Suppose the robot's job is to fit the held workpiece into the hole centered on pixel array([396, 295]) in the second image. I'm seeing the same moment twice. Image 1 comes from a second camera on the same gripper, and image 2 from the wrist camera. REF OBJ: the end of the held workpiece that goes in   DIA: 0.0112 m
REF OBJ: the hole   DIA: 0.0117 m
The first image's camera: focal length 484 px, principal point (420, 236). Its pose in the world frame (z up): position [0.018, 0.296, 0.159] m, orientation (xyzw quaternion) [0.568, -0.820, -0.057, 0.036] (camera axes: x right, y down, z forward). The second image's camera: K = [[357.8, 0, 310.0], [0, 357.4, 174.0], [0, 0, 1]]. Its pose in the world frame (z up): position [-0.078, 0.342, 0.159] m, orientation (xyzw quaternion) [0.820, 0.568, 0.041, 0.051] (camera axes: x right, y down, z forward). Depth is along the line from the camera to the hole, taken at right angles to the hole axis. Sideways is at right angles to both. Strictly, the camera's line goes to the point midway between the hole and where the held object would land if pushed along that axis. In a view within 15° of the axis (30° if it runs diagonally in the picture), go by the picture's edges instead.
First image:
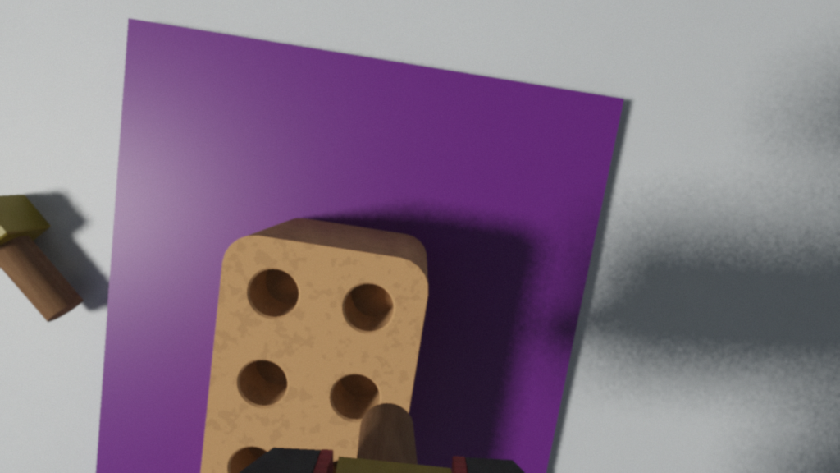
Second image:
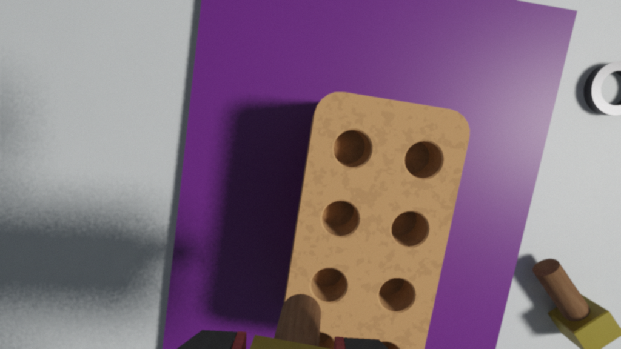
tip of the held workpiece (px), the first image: (386, 428)
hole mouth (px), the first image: (262, 383)
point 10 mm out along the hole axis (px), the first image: (248, 403)
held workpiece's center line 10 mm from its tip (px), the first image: (386, 455)
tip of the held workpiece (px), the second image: (301, 312)
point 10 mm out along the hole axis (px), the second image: (404, 310)
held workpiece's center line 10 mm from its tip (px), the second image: (297, 333)
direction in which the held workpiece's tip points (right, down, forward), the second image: [0.07, -0.15, 0.99]
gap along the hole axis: 15.5 mm
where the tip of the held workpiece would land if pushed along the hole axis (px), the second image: (302, 288)
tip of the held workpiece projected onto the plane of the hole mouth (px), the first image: (391, 394)
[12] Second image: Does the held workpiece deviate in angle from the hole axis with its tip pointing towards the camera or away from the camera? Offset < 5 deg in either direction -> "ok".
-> ok
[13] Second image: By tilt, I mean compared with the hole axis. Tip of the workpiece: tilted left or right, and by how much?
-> Right by 4°
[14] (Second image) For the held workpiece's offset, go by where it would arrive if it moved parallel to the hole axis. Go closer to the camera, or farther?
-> Farther.
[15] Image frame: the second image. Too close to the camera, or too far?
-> Too close.
